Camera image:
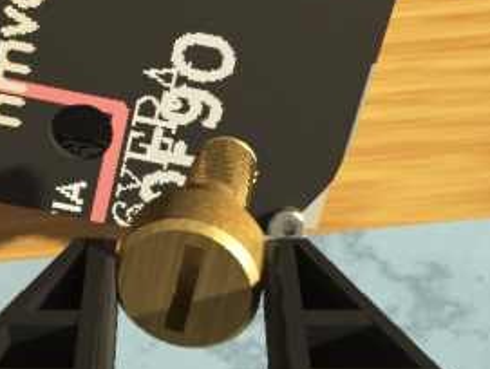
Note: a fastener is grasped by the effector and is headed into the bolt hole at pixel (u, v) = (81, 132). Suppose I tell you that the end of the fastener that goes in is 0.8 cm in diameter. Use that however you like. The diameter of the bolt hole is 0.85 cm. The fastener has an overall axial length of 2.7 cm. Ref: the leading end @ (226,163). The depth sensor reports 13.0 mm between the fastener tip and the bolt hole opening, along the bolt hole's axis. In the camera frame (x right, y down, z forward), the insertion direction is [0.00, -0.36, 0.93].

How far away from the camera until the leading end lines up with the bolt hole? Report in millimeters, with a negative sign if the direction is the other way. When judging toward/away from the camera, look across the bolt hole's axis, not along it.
3.4
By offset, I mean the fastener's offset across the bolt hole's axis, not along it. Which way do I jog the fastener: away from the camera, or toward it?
away
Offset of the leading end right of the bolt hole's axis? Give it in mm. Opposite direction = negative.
18.7
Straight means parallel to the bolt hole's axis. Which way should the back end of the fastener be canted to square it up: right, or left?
It should be canted right.
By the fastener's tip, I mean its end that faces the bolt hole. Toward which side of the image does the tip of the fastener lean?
Right
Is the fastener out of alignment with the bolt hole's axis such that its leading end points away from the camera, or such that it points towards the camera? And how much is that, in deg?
Towards, 1°
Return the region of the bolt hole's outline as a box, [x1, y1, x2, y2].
[49, 103, 113, 161]
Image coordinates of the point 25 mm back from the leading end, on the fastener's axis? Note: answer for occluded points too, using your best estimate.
(188,277)
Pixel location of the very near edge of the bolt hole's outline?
(82,103)
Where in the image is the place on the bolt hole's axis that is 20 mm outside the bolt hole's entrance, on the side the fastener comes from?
(66,207)
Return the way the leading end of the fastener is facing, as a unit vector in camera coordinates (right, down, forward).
[0.19, -0.36, 0.91]
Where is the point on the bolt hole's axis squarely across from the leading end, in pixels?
(72,178)
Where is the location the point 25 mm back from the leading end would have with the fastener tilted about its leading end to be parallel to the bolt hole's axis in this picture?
(235,278)
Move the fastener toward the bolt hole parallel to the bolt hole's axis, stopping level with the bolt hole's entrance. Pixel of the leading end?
(222,118)
